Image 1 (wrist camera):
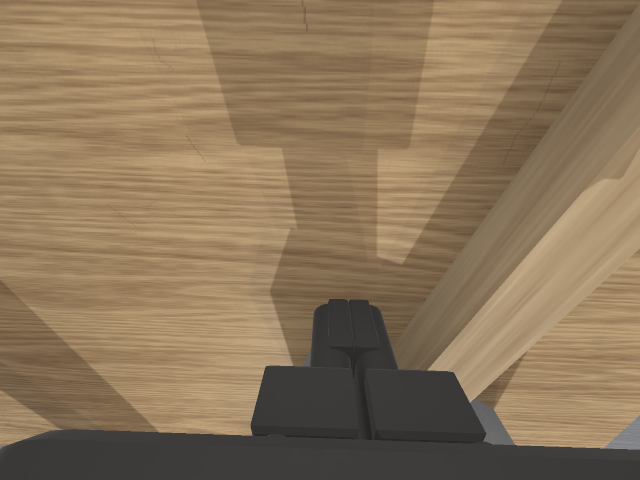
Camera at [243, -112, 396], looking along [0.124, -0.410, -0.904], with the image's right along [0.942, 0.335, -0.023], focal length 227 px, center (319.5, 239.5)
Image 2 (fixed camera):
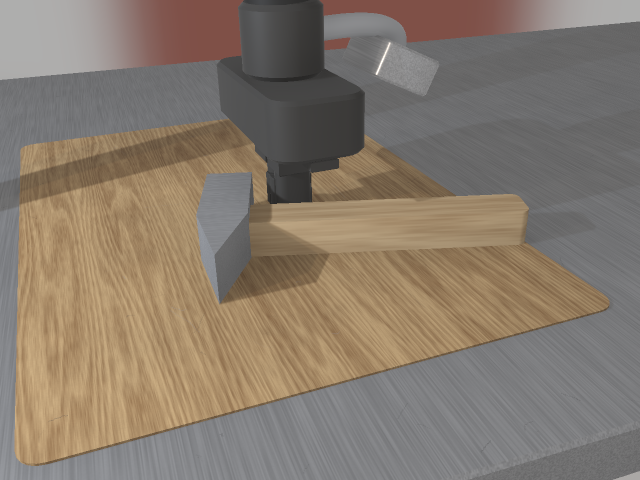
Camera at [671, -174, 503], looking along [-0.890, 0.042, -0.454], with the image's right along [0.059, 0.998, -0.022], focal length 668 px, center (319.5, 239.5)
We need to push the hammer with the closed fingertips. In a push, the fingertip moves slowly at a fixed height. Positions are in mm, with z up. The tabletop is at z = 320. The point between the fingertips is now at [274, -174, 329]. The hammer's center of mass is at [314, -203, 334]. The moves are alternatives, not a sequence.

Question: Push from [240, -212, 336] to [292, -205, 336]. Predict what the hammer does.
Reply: It slides along with almost no turn.

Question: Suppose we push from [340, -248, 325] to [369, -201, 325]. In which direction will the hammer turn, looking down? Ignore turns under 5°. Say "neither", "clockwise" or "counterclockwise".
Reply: counterclockwise

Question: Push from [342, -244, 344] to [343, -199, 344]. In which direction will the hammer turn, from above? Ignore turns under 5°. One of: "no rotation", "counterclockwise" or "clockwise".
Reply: counterclockwise

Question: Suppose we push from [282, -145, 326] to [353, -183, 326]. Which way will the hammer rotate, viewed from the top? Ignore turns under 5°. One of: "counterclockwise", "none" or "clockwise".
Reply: clockwise

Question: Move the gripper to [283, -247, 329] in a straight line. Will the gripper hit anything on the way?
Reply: Yes.

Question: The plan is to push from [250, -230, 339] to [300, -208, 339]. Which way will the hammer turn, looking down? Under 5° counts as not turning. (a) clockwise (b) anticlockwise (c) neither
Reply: c

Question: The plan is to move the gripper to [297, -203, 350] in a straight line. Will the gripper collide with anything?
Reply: Yes
